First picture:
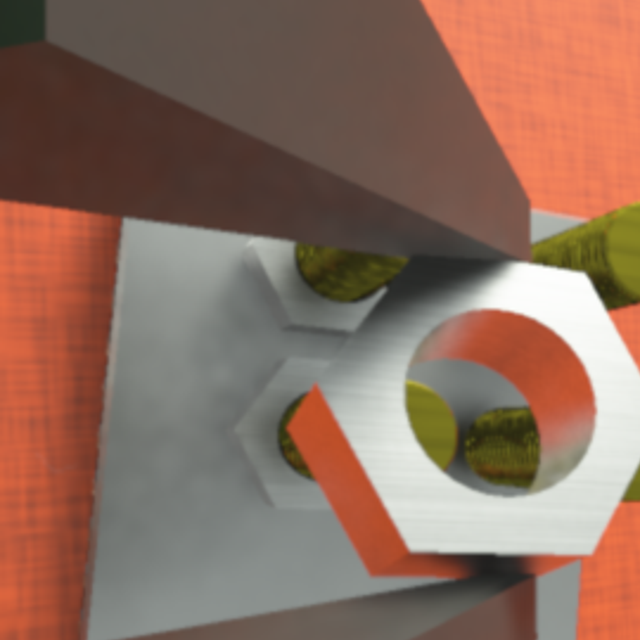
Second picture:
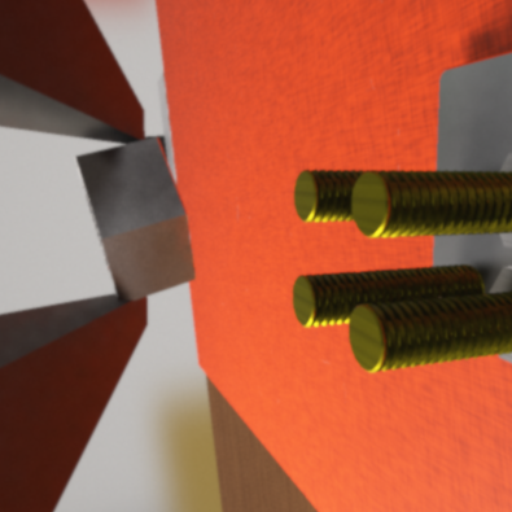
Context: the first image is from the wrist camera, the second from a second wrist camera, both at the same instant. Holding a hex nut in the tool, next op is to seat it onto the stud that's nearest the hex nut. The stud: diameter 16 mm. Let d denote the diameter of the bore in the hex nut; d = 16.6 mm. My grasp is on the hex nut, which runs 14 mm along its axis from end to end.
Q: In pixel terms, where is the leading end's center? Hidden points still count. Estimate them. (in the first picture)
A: (457, 441)
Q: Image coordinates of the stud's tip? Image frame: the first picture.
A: (401, 436)
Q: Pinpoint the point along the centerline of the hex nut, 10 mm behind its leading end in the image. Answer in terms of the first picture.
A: (491, 412)
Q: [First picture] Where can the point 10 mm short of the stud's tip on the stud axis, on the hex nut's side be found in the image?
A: (422, 437)
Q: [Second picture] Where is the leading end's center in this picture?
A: (169, 206)
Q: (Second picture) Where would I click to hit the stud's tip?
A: (367, 204)
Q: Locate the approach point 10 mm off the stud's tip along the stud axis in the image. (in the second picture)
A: (328, 204)
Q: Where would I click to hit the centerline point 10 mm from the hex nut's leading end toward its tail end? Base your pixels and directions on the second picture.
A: (116, 221)
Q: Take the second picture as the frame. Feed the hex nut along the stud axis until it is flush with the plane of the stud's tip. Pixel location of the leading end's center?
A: (383, 203)
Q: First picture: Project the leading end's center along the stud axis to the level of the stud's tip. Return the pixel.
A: (350, 438)
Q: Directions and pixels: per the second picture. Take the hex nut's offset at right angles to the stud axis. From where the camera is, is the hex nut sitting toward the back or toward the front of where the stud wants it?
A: front
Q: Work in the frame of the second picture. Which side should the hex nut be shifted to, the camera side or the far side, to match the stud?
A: The far side, 6.5 mm.
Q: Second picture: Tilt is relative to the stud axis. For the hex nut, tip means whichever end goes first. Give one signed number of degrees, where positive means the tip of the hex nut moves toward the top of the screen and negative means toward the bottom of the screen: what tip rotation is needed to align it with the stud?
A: -15
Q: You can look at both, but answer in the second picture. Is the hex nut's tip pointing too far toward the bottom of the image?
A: No
